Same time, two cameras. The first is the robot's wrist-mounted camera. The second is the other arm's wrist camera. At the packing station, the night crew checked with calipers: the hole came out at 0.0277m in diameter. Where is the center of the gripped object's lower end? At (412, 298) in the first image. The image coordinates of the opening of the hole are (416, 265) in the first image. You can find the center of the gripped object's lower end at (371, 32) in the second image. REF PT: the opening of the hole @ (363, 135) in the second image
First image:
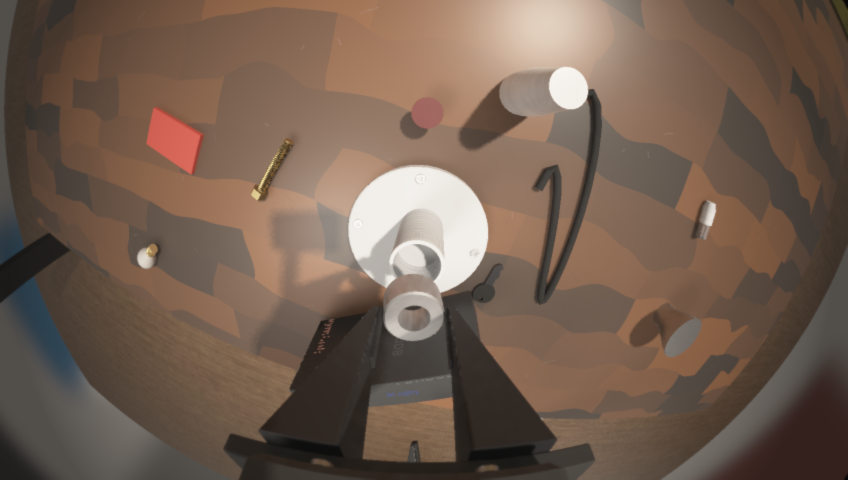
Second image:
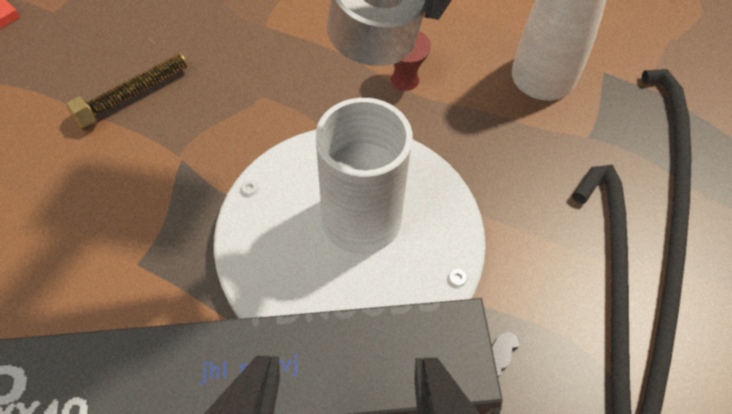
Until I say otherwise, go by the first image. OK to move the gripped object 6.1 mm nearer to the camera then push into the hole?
No. That move goes the wrong way. Tilt the gripped object's rear end 7° to the left and 3° further from the camera, pivoting on its leading end. Move the gripped object 6.1 mm further from the camera. Then slide it straight in.
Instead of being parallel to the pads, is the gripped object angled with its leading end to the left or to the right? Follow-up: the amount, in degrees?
left, 5°
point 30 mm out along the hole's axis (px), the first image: (413, 296)
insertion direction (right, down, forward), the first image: [0.05, -0.42, 0.91]
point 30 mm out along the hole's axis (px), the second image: (365, 72)
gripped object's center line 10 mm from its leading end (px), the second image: (377, 4)
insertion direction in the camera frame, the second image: [-0.02, 0.51, 0.86]
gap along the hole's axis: 39.9 mm
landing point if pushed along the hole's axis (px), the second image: (368, 120)
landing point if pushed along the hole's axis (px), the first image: (417, 256)
